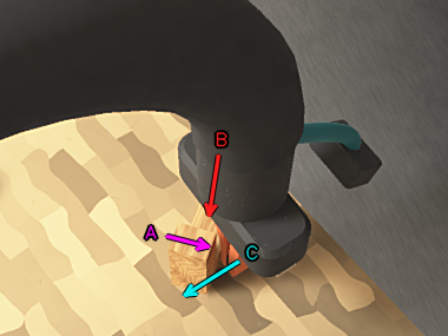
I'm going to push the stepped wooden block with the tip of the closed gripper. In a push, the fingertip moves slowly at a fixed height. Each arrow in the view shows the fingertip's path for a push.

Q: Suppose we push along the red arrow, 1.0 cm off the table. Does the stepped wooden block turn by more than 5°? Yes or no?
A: No
